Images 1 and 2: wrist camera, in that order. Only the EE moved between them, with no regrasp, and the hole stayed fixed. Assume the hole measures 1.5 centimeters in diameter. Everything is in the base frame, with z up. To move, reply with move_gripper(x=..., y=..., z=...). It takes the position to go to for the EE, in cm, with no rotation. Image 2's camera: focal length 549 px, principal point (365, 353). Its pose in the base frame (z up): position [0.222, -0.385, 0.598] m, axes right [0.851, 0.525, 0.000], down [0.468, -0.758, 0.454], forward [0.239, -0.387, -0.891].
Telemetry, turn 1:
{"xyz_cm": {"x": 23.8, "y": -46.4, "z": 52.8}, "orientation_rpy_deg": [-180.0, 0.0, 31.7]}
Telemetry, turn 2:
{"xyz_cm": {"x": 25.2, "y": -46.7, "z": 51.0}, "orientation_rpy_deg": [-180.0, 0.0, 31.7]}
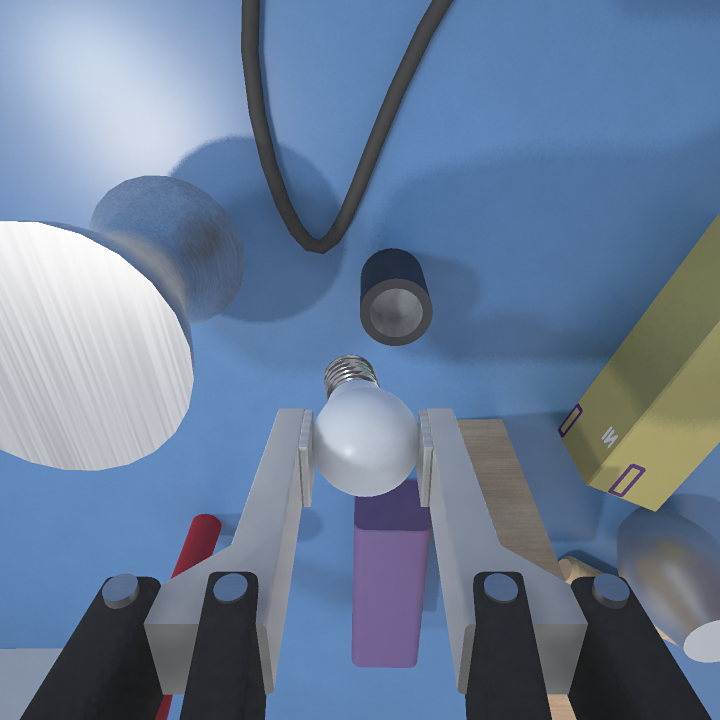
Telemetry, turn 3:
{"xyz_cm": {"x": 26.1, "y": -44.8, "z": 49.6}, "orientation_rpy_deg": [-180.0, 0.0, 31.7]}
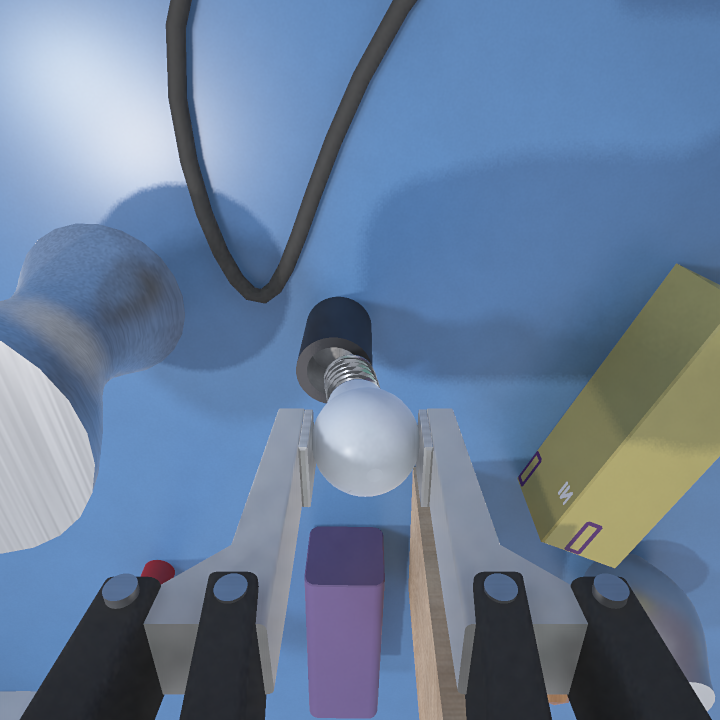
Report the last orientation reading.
[-180.0, 0.0, 31.7]
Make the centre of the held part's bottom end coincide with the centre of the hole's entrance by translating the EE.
move_gripper(x=25.8, y=-45.1, z=49.2)
